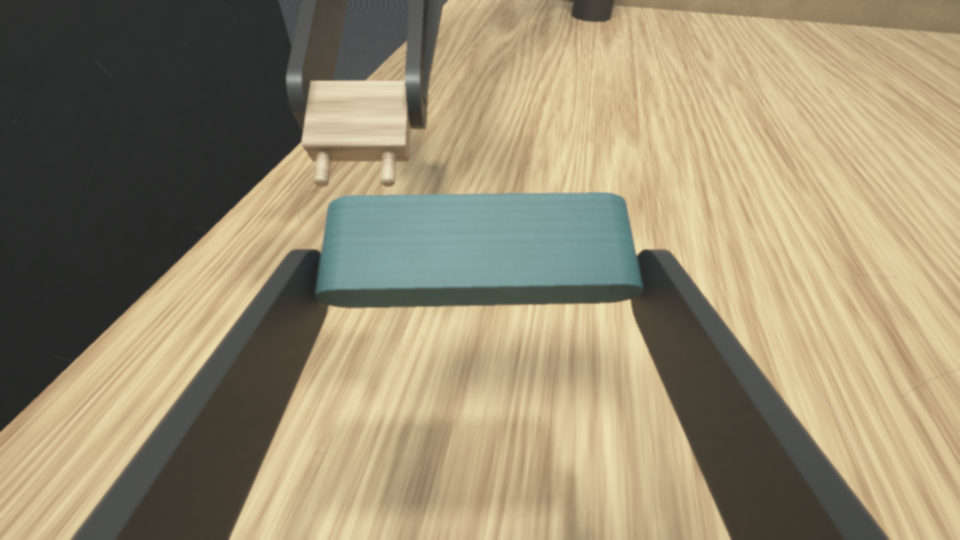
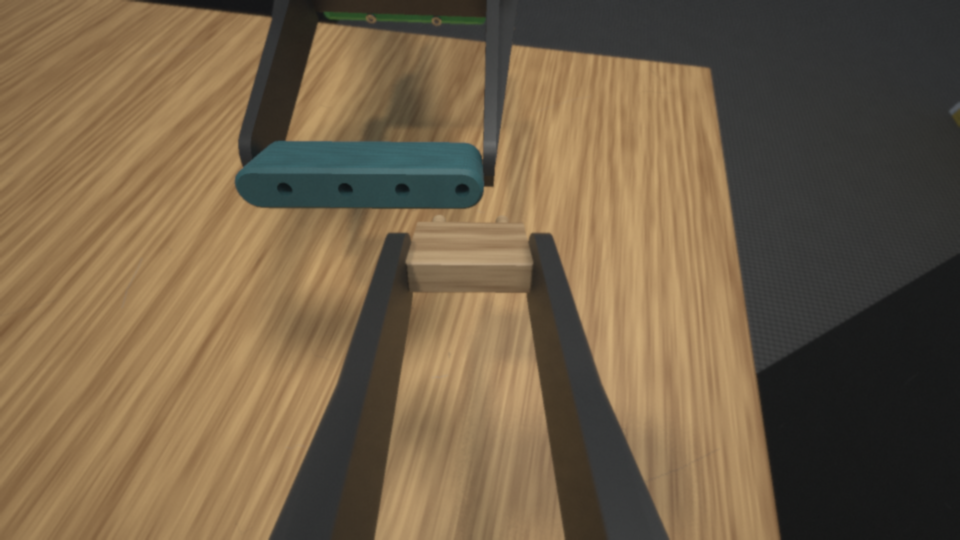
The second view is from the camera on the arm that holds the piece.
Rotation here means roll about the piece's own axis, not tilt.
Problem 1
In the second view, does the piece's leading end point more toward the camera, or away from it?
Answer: Away
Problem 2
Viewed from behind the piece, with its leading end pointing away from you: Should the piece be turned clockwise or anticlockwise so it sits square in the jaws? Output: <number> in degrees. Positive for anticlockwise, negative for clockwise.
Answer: 0
